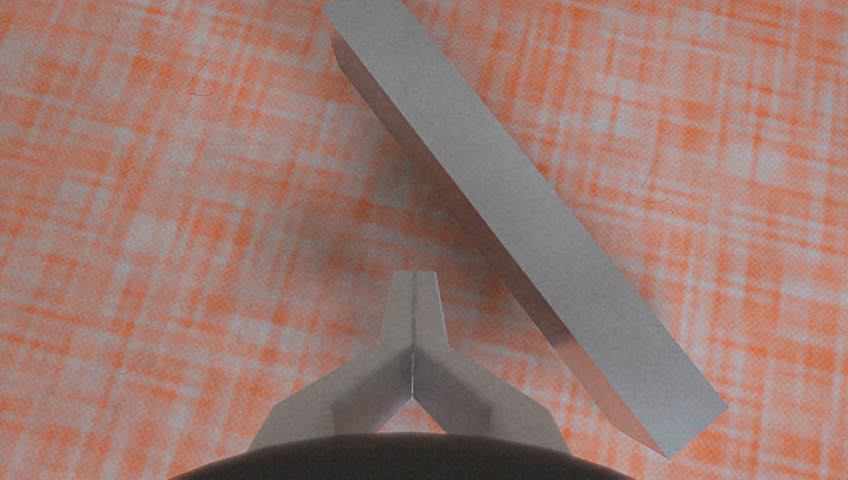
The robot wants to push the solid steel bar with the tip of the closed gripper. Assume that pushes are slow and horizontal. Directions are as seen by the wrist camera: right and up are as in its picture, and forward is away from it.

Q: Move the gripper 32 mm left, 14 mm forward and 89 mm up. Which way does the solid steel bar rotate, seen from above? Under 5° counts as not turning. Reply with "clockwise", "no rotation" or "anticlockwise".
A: no rotation

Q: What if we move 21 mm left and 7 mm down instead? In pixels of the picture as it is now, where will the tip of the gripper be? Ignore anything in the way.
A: (337, 323)
